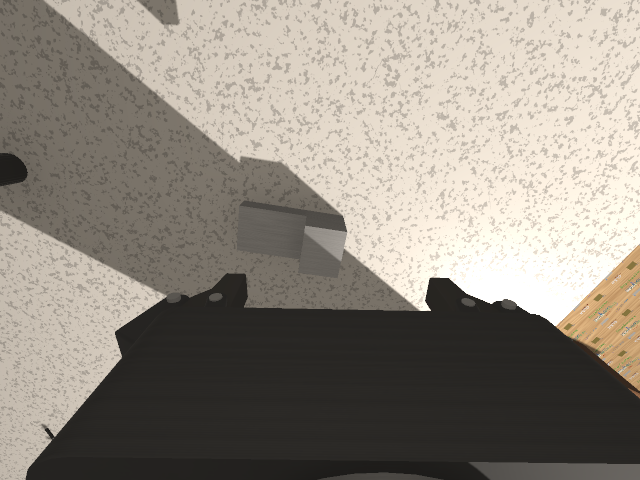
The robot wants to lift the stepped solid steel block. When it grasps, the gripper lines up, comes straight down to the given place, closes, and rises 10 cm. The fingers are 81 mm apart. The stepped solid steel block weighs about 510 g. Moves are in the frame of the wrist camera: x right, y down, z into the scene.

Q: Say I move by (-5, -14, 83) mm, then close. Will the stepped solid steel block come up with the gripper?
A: Yes.

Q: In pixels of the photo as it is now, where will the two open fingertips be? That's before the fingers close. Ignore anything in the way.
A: (269, 248) and (378, 250)

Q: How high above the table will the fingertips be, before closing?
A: 23 mm
